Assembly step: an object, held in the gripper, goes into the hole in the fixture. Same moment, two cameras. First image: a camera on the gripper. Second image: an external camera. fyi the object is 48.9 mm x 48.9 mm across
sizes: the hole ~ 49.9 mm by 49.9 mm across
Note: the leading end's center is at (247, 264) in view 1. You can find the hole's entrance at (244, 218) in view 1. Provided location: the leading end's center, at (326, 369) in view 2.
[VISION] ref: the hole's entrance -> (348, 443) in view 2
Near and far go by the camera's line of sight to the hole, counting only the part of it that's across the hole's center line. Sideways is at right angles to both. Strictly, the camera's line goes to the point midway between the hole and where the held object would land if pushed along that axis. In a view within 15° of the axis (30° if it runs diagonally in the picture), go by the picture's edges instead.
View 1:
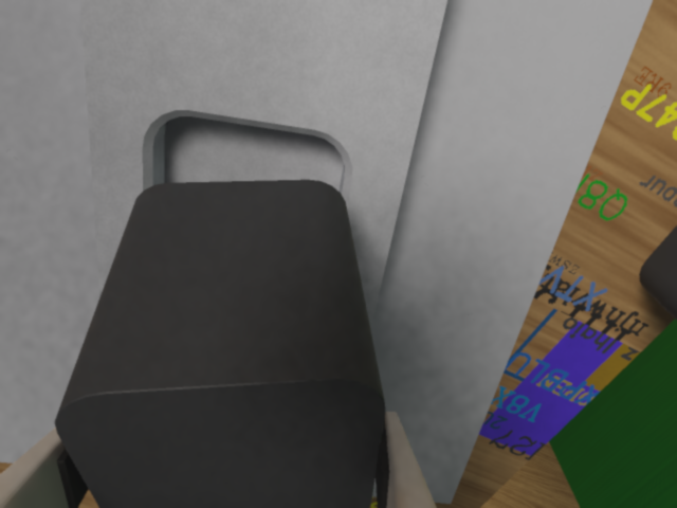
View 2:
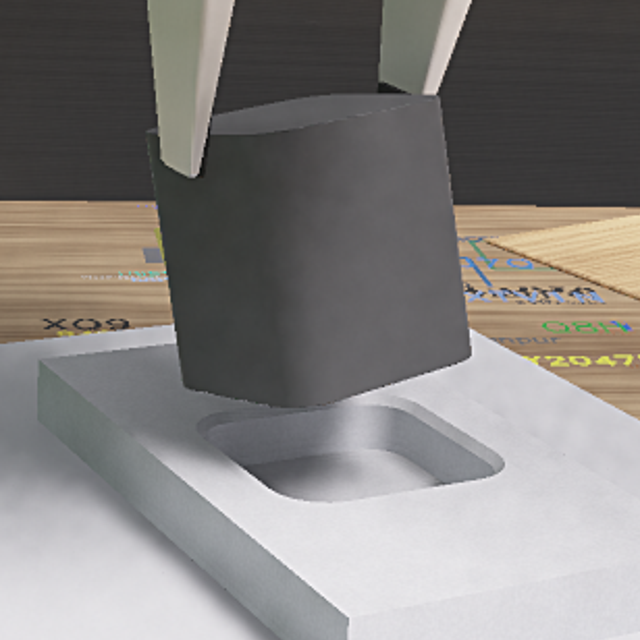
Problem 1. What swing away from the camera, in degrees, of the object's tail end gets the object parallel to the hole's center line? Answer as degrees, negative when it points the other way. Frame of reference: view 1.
-9
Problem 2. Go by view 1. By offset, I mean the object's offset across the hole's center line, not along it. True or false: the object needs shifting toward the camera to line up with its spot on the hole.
True
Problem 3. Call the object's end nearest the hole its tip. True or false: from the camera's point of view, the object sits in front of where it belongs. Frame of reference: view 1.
False
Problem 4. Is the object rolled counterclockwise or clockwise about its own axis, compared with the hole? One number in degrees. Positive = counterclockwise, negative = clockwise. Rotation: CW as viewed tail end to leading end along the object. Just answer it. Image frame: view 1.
8
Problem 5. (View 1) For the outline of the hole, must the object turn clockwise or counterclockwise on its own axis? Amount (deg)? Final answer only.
clockwise, 8 degrees
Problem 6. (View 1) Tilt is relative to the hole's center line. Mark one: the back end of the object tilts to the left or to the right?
right
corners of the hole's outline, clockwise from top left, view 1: (149, 112), (350, 143), (322, 306), (151, 284)
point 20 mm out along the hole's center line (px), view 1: (232, 253)
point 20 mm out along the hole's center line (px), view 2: (354, 353)
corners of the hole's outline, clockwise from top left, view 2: (189, 419), (390, 391), (513, 469), (300, 504)
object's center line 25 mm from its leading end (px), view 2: (310, 253)
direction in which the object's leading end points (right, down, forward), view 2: [0.13, 0.98, 0.14]
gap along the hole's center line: 15.1 mm
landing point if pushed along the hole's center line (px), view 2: (322, 437)
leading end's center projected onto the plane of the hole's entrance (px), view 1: (255, 237)
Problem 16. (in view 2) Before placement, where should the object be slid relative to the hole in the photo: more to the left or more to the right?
It should be slid more to the right.
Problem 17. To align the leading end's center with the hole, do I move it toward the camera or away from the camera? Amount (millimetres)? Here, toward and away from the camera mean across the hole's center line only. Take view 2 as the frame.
toward, 2.9 mm
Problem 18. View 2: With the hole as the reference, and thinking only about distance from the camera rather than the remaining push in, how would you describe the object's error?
Further from the camera than the target
